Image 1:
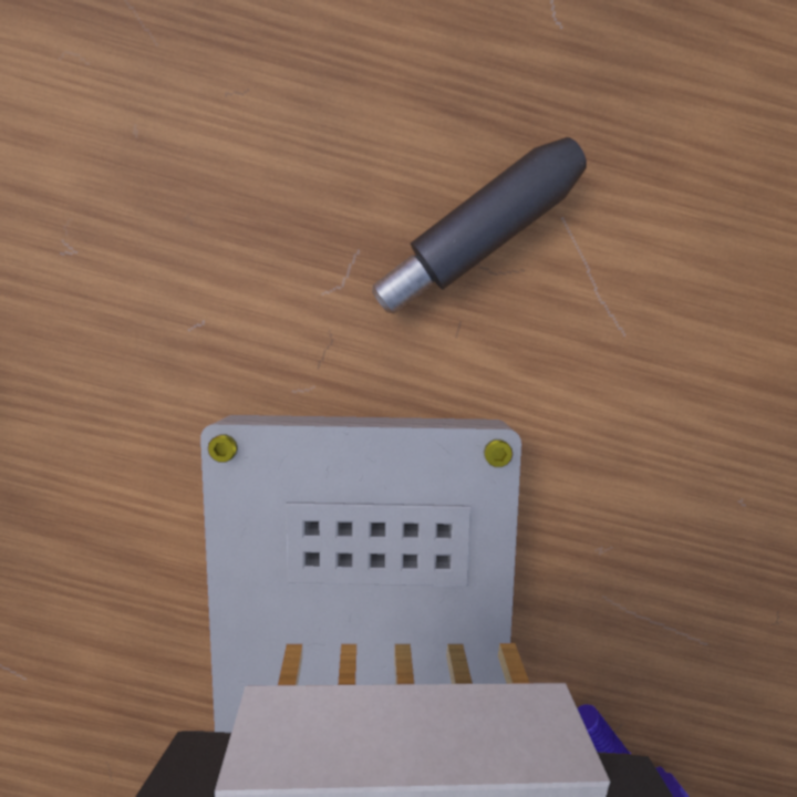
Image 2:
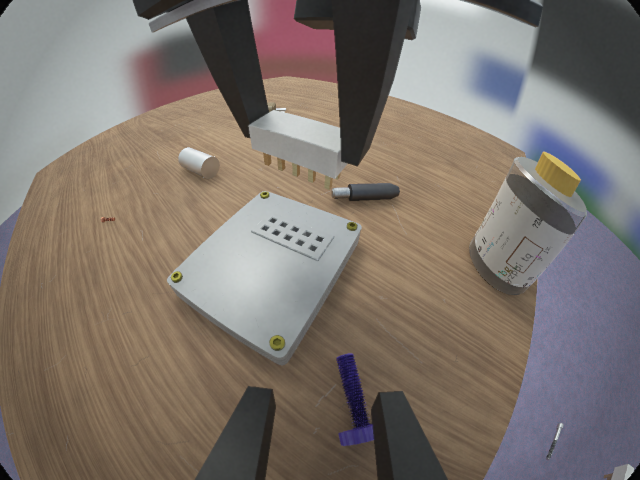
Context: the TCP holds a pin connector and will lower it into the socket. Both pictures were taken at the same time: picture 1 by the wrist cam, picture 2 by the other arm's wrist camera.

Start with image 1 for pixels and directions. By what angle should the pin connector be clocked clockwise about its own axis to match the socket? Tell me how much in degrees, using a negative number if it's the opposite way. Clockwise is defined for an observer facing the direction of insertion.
-2
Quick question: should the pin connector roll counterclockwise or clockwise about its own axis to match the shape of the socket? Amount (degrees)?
counterclockwise, 2°
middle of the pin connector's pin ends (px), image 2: (301, 169)
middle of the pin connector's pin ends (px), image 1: (400, 670)
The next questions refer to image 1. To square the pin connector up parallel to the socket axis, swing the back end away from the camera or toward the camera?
toward
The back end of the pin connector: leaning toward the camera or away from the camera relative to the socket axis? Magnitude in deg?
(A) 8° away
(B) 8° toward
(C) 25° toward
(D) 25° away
A
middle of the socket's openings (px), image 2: (291, 233)
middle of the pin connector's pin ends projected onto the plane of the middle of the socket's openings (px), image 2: (300, 236)
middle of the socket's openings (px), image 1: (377, 546)
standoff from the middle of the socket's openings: 42.3 mm
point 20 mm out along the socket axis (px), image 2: (290, 205)
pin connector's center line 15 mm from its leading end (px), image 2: (301, 142)
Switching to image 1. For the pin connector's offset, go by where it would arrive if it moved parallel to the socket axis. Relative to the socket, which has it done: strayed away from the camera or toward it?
toward
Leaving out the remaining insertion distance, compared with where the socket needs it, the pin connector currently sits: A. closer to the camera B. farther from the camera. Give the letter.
A
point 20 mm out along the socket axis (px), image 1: (372, 592)
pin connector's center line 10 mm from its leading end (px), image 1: (405, 734)
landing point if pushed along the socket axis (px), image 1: (401, 544)
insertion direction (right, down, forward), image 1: [0.01, -0.15, 0.99]
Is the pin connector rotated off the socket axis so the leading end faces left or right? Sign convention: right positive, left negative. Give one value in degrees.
-4
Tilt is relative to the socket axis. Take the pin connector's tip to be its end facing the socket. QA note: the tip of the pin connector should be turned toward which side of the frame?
Right
